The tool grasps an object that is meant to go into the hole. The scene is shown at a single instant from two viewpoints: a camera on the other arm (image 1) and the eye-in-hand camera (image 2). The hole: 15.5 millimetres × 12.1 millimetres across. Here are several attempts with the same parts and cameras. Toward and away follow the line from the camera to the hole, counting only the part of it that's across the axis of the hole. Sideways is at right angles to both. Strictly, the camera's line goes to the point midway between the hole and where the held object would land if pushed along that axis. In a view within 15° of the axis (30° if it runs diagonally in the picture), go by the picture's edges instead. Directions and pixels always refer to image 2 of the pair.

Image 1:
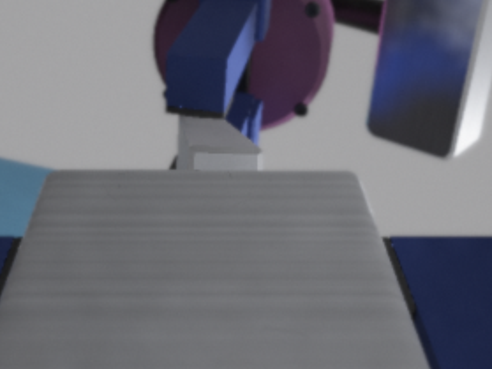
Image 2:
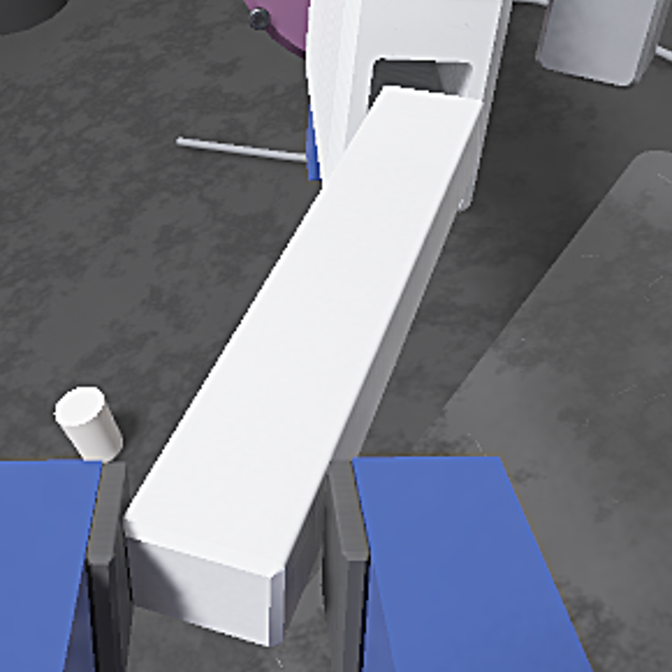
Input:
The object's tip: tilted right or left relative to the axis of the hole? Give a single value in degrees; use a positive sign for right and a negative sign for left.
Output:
19.8
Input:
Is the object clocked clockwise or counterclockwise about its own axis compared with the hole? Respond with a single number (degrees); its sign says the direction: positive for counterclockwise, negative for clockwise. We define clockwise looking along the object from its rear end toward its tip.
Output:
2.6
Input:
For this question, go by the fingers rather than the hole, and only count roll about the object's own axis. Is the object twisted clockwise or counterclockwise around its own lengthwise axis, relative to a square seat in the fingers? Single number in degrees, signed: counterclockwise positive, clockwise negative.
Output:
0.4
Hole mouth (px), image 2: (418, 97)
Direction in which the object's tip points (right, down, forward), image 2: [0.34, -0.61, 0.72]

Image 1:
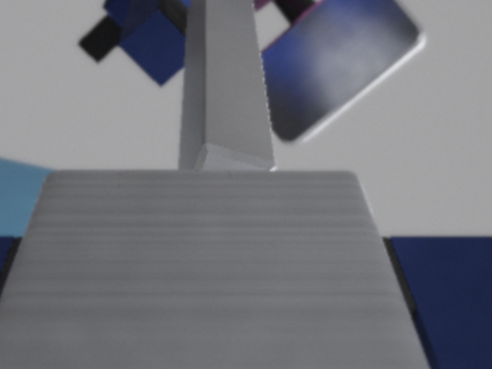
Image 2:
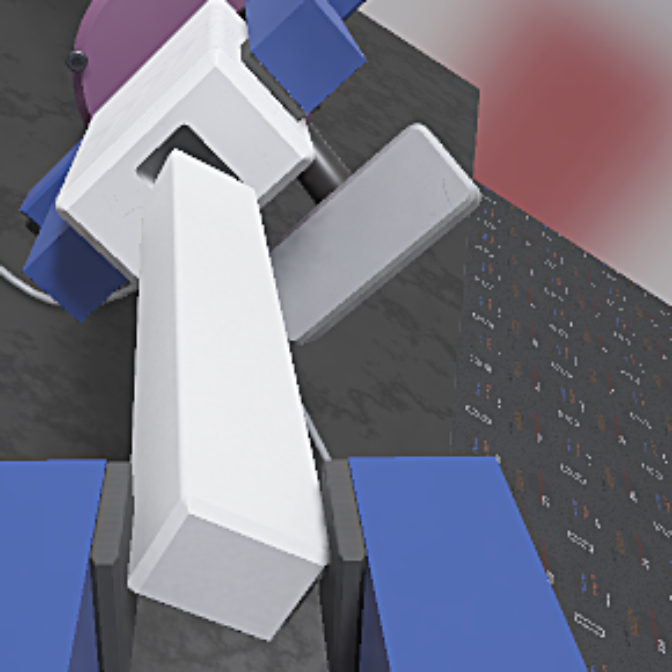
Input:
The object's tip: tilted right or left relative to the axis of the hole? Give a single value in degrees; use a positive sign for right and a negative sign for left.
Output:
-3.0
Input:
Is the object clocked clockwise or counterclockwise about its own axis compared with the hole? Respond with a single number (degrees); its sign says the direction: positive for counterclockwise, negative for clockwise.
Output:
17.9
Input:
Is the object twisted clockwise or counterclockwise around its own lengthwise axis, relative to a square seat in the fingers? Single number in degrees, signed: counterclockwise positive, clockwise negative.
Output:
-29.0
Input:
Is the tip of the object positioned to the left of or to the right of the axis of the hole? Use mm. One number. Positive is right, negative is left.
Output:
1.4
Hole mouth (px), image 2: (191, 179)
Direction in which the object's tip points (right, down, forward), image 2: [-0.07, -0.50, 0.86]
